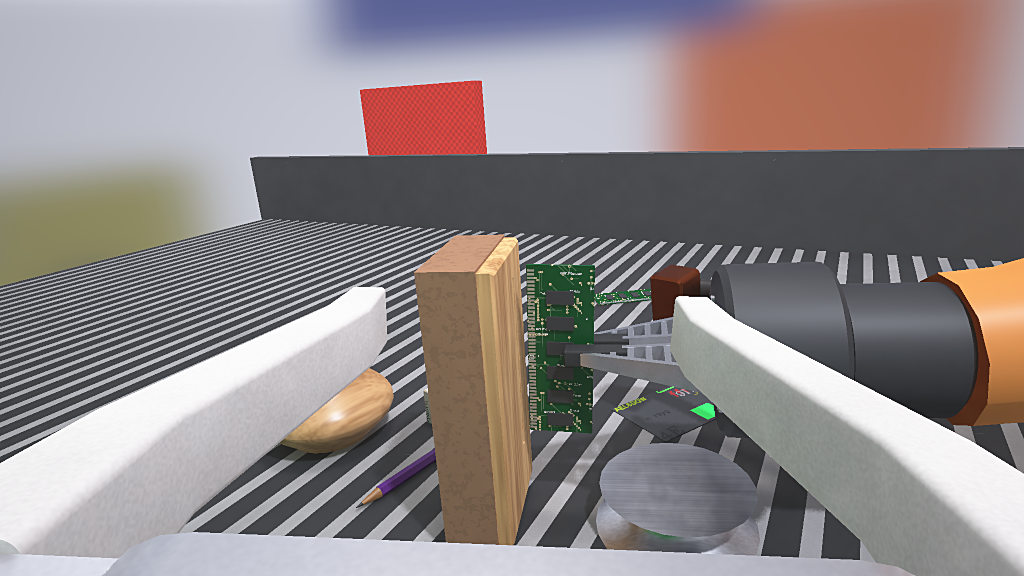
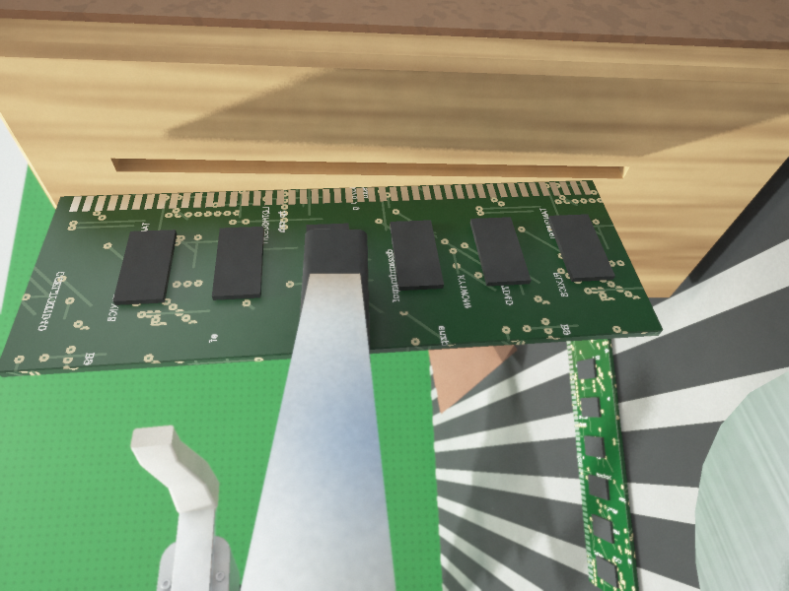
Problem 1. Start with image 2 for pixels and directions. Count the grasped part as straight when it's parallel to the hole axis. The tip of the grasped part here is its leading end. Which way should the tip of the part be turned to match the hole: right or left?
Right

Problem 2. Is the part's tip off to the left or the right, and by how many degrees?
The left, 2°

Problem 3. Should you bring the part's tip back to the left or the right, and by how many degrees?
The right, 2°

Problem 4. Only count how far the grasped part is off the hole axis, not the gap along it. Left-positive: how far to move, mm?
-7.9 mm

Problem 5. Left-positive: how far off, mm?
7.9 mm

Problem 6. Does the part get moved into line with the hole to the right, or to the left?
right
